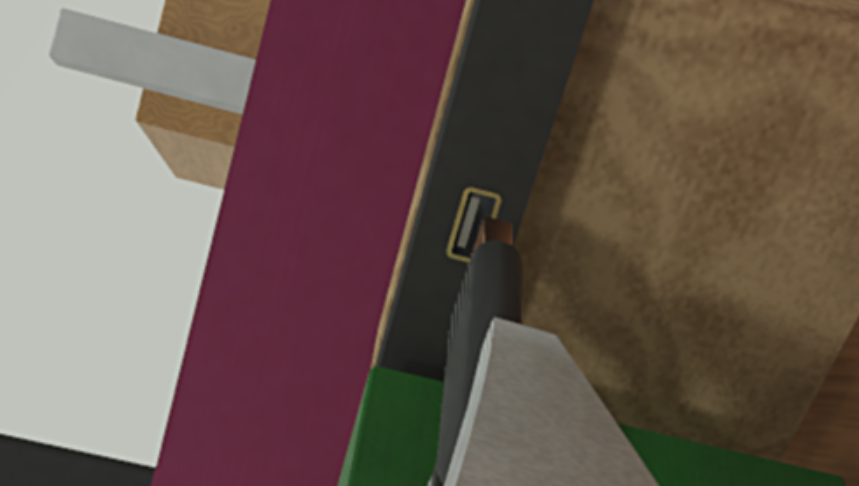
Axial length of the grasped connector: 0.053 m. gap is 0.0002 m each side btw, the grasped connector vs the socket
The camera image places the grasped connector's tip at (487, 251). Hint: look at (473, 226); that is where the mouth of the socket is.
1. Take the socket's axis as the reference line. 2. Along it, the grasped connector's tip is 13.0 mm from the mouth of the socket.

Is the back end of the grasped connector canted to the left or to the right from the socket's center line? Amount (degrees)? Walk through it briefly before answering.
Tip at (487, 251)
20 mm back along its center line: (483, 320)
If it were straight, that would be at (483, 320)
The difference has a component of 0.1 px to the right
At about 6.95 px/mm, that's 0.1 / 6.95 = 0.0 mm
Its back end leans asin(0.0 / 20) = 0° that way
Final answer: 0°

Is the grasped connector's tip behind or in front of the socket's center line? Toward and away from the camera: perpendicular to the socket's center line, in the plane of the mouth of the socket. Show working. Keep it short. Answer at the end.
Tip at (487, 251), socket at (473, 226)
Gap along the axis ≈ 13.0 mm
Pushed straight in, it lands at (489, 211)
Its miss has a component of 15.7 px toward the viewer
Scale that way ≈ 5.31 px/mm
Offset = 15.7 / 5.31 = 3.0 mm
Final answer: In front

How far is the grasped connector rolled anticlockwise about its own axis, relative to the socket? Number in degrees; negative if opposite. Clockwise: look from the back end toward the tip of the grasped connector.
-1

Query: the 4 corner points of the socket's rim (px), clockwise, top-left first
(468, 190), (497, 198), (477, 260), (450, 253)

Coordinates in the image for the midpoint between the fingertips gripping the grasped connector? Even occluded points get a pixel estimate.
(486, 413)

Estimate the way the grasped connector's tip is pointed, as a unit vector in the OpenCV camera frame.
[0.01, -0.58, 0.82]

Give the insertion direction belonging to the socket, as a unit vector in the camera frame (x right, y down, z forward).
[0.01, -0.58, 0.82]

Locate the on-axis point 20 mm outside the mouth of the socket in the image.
(468, 289)
